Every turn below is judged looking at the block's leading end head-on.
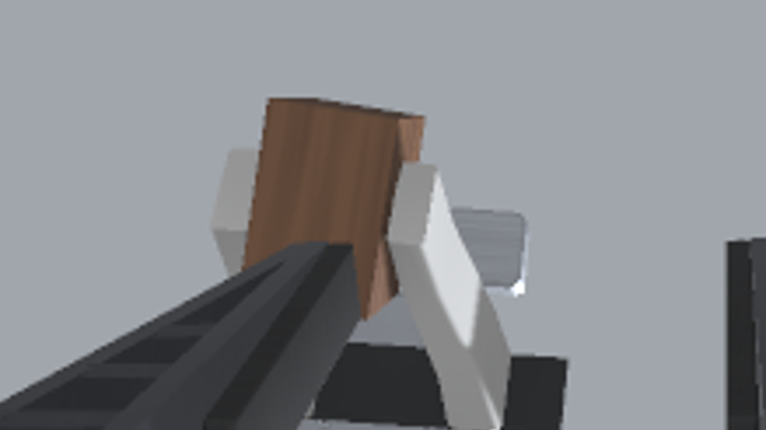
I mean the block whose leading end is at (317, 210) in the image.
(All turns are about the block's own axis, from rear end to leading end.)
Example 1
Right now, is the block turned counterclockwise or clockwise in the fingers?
clockwise
